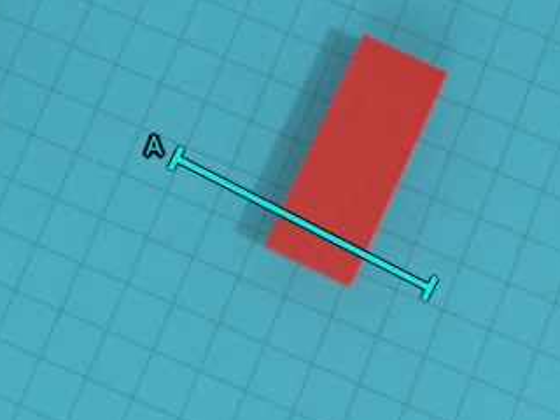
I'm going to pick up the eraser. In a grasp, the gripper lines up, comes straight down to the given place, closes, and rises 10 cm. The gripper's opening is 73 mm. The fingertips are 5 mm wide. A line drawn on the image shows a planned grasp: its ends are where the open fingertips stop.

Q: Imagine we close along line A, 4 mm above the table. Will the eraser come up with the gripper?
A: Yes
